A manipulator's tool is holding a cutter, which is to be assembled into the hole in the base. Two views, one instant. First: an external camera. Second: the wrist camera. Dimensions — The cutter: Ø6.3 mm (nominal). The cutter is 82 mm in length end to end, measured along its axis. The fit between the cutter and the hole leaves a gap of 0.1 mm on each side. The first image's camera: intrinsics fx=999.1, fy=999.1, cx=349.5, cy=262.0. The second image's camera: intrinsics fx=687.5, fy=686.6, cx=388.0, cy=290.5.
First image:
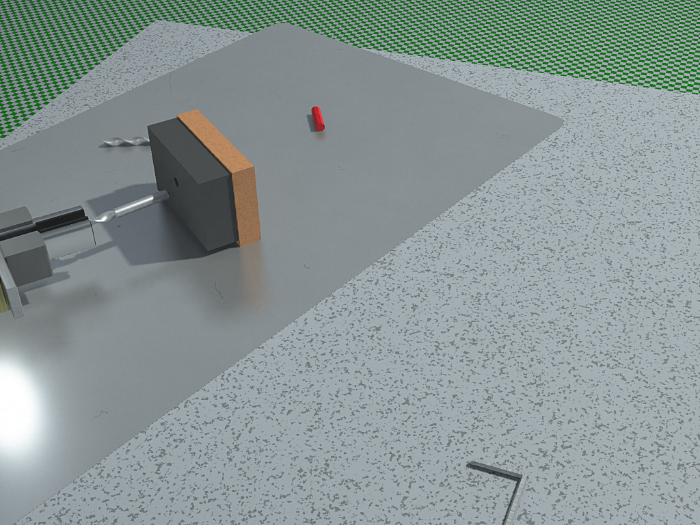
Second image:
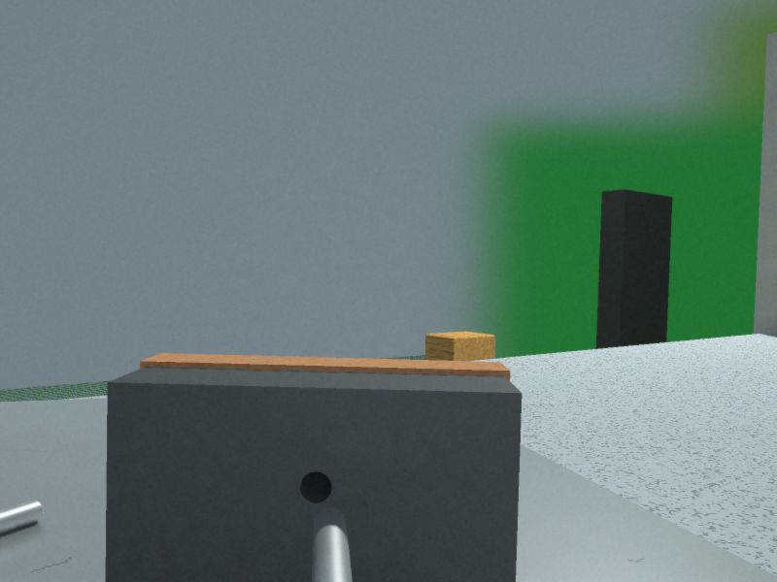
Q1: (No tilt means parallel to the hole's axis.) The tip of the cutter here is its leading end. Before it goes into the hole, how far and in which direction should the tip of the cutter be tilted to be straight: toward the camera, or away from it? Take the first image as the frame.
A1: 5° toward the camera

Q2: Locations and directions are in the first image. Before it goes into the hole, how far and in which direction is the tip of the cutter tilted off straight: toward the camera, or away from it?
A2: 5° away from the camera

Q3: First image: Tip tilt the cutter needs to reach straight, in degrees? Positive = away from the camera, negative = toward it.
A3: -5°

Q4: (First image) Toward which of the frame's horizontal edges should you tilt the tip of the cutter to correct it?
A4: Toward the bottom edge

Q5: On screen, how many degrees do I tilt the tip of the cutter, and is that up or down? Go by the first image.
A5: 3°, down

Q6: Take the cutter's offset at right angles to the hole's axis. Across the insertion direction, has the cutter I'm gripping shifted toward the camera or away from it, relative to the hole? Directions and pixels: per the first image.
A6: It has shifted toward the camera.

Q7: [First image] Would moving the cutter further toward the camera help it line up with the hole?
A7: No

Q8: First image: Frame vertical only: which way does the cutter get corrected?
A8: Toward the top
